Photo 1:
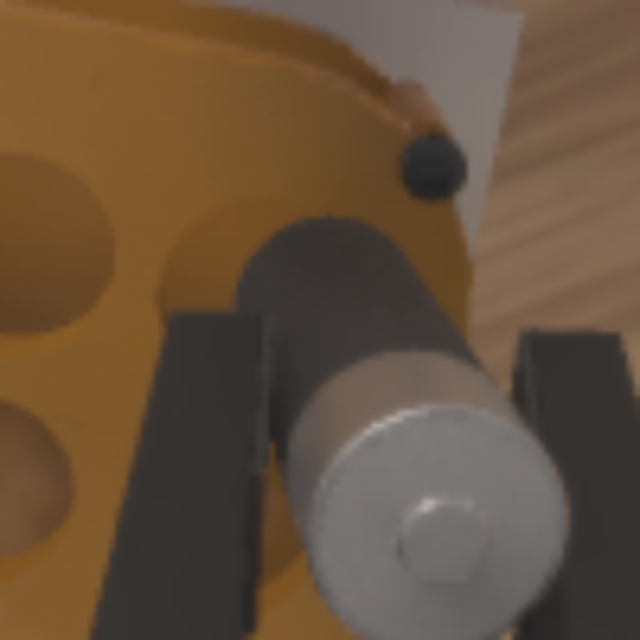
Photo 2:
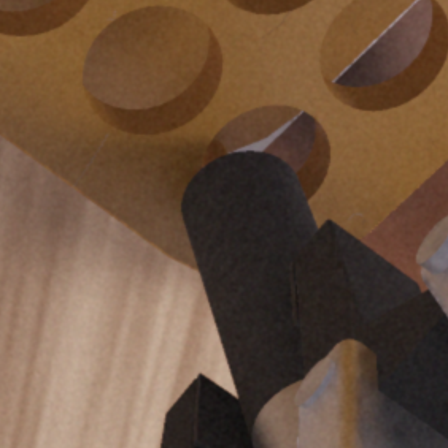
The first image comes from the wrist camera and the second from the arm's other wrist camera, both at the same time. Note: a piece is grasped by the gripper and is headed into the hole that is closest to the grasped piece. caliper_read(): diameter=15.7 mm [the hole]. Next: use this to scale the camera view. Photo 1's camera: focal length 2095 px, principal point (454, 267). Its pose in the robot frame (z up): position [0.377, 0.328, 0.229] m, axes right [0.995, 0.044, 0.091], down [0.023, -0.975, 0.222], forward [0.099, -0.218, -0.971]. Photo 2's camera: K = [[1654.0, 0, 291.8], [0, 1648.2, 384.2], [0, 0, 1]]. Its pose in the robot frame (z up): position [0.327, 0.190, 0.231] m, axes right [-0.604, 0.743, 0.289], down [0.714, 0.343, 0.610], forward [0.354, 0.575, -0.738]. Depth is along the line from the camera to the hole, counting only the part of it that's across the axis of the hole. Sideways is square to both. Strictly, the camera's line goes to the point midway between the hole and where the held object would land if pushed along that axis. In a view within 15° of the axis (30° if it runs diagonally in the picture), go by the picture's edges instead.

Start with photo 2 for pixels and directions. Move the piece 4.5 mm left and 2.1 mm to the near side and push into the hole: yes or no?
No. That move goes the wrong way. Tilt the piece's rear end 5 deg right and 2 deg to the near side, pivoting on its tip. Move the piece 4.5 mm right and 2.1 mm to the near side. Then slide it straight in.

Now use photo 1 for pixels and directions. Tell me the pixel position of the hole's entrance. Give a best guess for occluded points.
(261, 299)

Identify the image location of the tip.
(327, 306)

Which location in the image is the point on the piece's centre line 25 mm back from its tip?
(373, 400)

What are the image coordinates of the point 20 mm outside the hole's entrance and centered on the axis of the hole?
(261, 369)

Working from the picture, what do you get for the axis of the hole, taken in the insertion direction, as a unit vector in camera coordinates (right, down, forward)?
[-0.09, -0.22, 0.97]

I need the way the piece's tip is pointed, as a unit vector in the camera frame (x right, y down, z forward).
[-0.18, -0.23, 0.96]

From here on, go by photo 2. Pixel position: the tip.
(240, 199)

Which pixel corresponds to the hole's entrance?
(266, 164)

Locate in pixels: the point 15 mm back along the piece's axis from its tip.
(269, 279)

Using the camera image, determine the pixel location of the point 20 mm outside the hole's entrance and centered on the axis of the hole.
(318, 259)

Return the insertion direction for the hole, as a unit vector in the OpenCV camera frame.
[-0.29, -0.61, 0.74]

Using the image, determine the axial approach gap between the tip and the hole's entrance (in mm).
0.7

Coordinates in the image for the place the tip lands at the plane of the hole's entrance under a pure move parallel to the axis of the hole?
(239, 196)

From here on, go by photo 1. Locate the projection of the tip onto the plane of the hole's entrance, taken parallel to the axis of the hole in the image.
(326, 304)

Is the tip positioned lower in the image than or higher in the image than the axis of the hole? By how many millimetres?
0.5 mm lower

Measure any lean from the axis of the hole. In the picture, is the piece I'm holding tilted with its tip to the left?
Yes

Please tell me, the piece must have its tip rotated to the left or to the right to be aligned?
To the right.
